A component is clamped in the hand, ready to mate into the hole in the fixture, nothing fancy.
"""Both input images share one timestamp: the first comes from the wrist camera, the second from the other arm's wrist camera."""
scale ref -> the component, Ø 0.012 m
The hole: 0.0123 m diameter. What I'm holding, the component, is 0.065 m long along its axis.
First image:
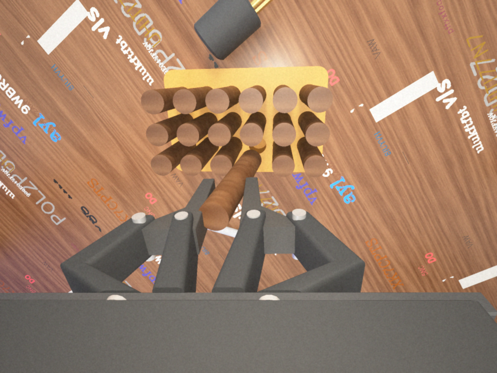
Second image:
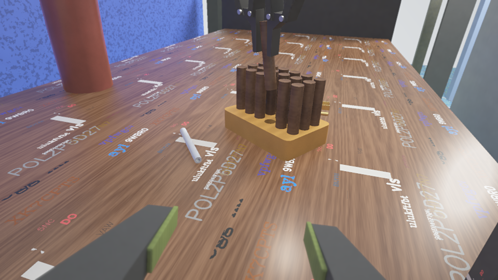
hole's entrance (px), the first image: (257,145)
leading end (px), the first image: (251,159)
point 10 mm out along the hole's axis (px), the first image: (256,148)
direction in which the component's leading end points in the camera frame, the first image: [0.23, -0.41, 0.88]
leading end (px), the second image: (271,88)
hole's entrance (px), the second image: (269,121)
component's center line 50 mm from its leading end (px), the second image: (267,38)
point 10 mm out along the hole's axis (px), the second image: (270,112)
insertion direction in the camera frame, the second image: [-0.02, 0.88, 0.47]
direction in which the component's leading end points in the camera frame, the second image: [0.11, 0.91, 0.41]
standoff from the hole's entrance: 36.5 mm
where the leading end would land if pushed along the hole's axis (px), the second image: (269,121)
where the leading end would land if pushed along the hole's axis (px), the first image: (255,145)

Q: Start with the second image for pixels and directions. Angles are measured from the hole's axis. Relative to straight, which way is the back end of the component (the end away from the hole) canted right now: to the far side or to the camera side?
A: Far side

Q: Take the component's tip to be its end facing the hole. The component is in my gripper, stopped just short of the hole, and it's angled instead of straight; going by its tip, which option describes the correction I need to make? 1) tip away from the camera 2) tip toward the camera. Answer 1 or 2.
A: 1

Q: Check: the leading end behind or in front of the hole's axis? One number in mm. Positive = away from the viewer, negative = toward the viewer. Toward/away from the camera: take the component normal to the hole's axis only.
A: 0.9
